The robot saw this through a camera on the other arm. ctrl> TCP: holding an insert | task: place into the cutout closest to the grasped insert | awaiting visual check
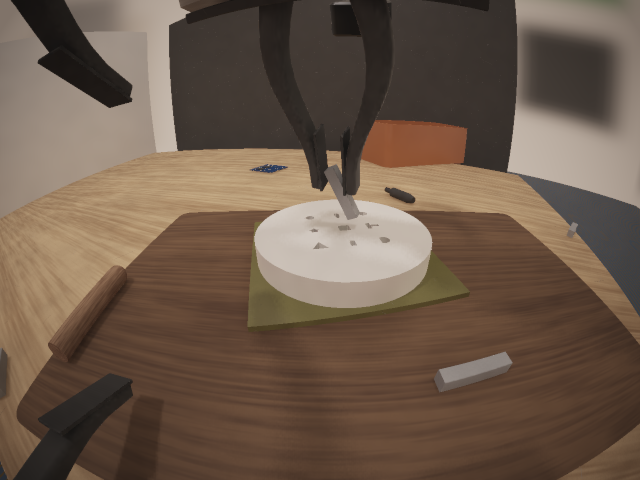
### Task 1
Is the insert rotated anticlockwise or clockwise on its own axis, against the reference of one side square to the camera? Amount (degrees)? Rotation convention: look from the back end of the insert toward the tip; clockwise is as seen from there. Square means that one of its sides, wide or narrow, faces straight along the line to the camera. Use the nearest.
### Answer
Hard to tell from this view: somewhere between 50° clockwise and 8° clockwise. I'd look again from closer, or from another side.
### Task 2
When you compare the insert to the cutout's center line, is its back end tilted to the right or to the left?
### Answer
Left
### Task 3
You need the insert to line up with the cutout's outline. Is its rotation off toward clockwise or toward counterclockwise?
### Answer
It's off toward clockwise.
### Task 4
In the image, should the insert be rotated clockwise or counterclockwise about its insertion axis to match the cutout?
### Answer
counterclockwise
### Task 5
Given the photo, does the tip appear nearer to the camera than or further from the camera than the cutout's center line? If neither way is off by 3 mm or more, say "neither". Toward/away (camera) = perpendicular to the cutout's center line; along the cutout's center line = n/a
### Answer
neither
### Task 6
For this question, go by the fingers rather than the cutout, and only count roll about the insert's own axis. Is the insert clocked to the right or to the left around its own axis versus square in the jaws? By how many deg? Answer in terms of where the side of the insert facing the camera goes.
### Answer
Can't tell exactly from this view: somewhere between 11° left and 31° right. I'd look again from closer, or from another side.
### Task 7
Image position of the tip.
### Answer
(353, 216)
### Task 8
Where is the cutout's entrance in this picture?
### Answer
(344, 227)
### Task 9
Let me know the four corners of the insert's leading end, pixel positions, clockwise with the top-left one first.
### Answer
(350, 214), (360, 212), (357, 217), (347, 220)
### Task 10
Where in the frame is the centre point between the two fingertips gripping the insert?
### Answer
(335, 187)
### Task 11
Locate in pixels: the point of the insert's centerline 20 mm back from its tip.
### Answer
(340, 189)
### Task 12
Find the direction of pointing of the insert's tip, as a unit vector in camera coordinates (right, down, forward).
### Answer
[0.44, 0.80, 0.40]
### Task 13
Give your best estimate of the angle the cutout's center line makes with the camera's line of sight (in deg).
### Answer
65°
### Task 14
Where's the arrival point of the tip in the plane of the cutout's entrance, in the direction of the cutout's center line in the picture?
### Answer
(353, 227)
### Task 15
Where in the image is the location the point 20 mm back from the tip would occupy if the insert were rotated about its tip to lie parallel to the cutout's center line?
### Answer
(354, 186)
